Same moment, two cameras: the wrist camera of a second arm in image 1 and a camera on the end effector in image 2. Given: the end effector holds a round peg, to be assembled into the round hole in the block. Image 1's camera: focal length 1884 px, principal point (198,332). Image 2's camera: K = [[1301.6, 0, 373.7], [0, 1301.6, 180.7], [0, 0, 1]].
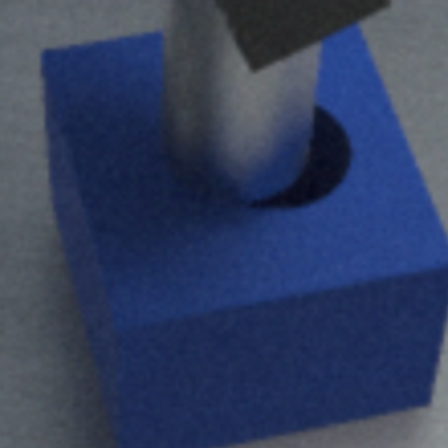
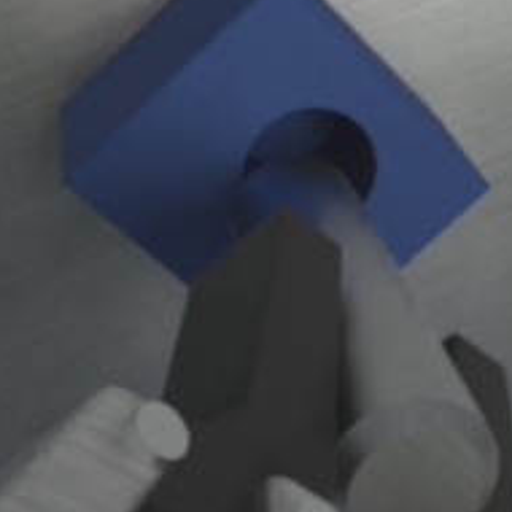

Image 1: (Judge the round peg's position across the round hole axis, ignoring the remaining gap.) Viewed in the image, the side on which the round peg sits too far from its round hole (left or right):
Left

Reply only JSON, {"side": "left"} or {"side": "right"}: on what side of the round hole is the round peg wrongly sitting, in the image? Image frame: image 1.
{"side": "left"}

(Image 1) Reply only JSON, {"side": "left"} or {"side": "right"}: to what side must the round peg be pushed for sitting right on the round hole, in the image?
{"side": "right"}

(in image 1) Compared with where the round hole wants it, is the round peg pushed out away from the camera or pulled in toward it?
Pulled in

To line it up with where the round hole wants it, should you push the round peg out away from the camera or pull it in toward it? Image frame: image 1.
Push out
